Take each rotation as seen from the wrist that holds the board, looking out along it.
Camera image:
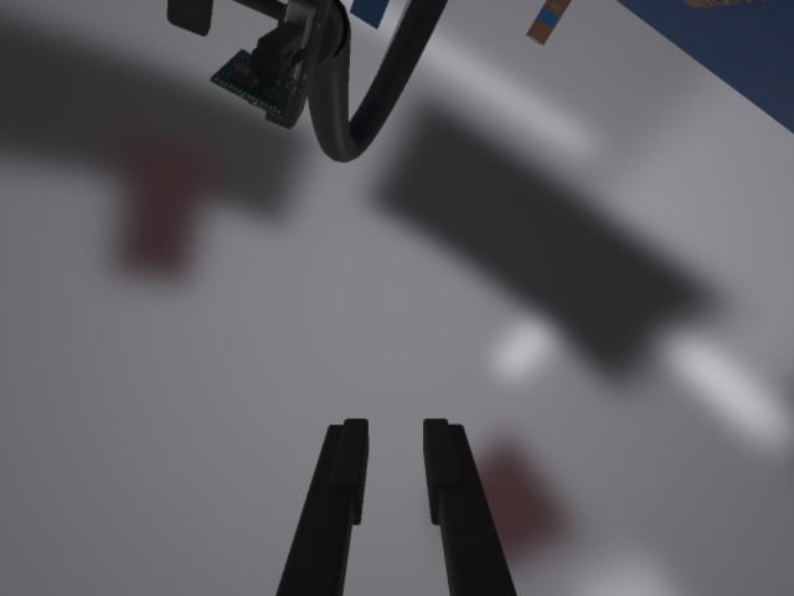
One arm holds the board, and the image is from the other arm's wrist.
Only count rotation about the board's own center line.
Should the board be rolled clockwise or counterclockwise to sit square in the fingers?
clockwise
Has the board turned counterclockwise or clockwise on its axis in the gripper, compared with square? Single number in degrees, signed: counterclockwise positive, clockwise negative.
7
